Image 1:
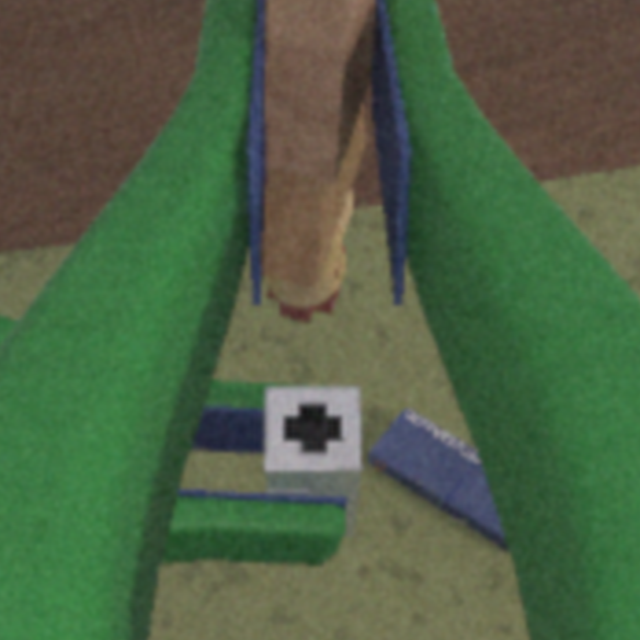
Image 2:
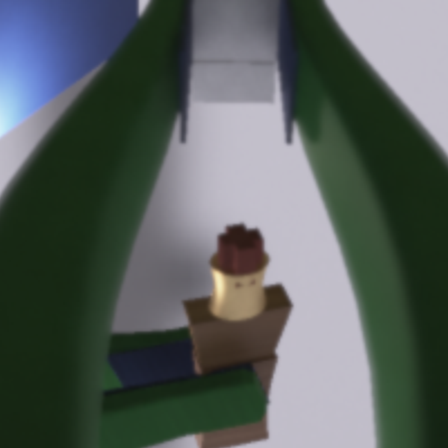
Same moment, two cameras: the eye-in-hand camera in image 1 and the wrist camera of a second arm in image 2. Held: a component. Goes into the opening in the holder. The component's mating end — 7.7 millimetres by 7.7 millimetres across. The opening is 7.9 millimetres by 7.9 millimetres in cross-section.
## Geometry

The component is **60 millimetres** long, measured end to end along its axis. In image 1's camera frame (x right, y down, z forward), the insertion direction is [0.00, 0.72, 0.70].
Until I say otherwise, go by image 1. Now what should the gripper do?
Tilt the component's back end 2° left, pivoting on its leading end. Twist it 16° counterclockwise, as seen from its back end. Shift the component 1 mm right and 2 mm to the near side. Then push it straight in.
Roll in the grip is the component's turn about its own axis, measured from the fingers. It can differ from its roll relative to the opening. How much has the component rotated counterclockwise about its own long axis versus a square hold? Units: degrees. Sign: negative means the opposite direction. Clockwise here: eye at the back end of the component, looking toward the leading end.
-16
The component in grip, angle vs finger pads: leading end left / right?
Left
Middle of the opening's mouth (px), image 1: (313, 428)
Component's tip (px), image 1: (303, 295)
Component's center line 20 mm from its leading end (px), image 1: (312, 186)
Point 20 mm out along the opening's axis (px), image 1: (314, 352)
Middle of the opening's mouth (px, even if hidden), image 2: (233, 85)
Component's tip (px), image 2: (241, 236)
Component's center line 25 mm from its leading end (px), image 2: (236, 332)
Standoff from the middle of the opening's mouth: 29 mm
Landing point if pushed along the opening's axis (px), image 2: (247, 89)
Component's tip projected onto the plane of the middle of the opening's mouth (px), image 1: (303, 413)
